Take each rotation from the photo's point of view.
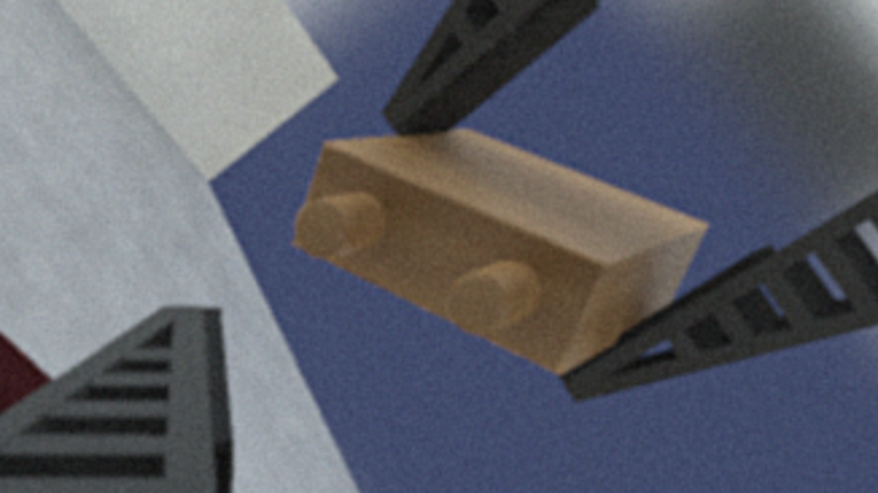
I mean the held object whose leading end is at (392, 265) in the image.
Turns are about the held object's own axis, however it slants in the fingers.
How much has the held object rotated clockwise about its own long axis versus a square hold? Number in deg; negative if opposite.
-32
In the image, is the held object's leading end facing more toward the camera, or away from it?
toward
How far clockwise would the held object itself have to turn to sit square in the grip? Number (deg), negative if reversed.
+32
